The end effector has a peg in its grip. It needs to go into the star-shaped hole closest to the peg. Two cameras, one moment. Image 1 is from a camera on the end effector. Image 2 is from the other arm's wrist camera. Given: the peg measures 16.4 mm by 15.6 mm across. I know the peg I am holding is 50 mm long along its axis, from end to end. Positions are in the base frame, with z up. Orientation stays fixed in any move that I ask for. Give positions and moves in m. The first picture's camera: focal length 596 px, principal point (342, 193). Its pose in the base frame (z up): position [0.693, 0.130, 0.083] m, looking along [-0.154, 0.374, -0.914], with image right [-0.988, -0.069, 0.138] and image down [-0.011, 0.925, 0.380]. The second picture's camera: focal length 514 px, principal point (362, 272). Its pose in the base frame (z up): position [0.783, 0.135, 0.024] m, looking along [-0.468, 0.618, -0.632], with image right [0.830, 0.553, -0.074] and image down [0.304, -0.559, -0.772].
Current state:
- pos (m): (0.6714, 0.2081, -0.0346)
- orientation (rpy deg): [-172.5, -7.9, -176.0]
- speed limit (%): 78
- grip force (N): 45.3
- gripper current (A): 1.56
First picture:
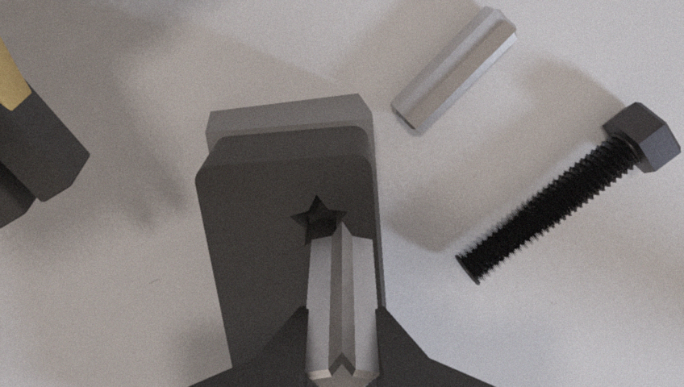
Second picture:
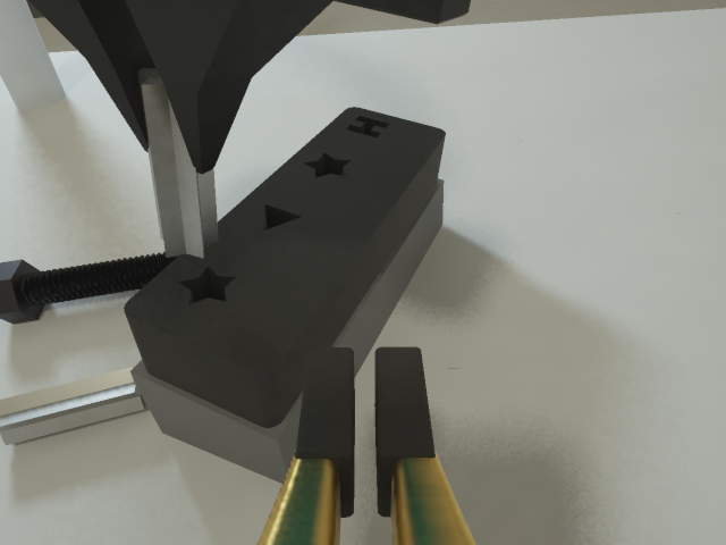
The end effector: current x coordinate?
0.6714
